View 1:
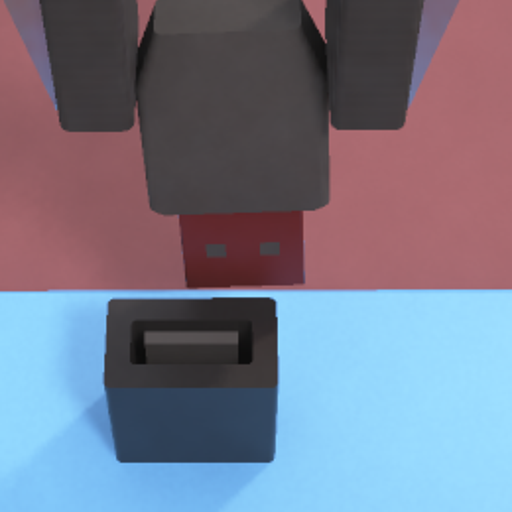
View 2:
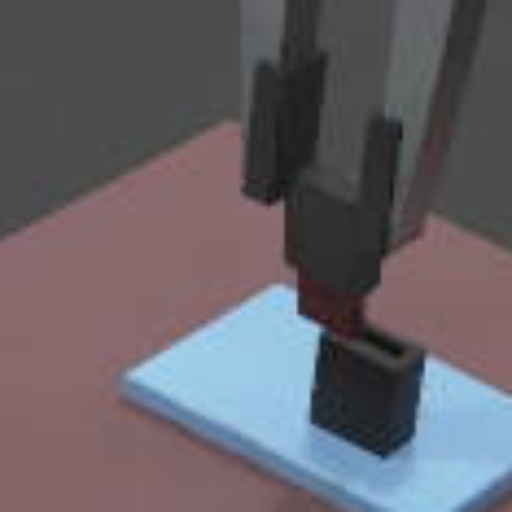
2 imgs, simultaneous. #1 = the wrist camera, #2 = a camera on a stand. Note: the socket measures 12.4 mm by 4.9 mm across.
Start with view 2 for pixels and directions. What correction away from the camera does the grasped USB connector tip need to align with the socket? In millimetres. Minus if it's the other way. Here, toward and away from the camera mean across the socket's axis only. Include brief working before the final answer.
View 2: lower end at (331, 322), socket at (373, 341)
View 1: lower end at (245, 271), socket at (191, 342)
Let g be the gap along the axis, d the offset away from view 2's camera, and s the offset to the right in view 2
s ≈ -7.8 mm
In view 2 it looks 2.3 mm out along the axis: 0.85 g + 0.53 d = 2.3
In view 1 it looks 6.7 mm out along the axis: 0.44 g - 0.79 d - 0.43 s = 6.7
Solving: g = 4.0 mm, d = -2.0 mm
Final answer: 2.0
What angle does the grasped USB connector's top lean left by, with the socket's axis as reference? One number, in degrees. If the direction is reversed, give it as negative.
4
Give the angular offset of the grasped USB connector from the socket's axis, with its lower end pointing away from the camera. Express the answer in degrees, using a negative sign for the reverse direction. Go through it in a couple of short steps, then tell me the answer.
If it were straight, the grasped USB connector would be seen about 58° from end-on
It's seen about 46° from end-on
Its top leans 58 - 46 = 12° closer to the camera, so its lower end points farther from the camera
Final answer: 12
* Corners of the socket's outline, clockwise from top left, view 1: (131, 320), (252, 320), (253, 364), (129, 364)
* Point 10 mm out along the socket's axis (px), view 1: (188, 295)
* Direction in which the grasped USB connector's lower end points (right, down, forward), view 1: [0.06, 0.77, 0.64]
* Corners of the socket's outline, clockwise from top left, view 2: (337, 333), (353, 322), (408, 350), (392, 360)
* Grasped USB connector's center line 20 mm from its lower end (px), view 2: (333, 240)
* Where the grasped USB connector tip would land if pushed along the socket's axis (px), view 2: (328, 341)
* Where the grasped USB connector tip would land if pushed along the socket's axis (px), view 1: (245, 290)
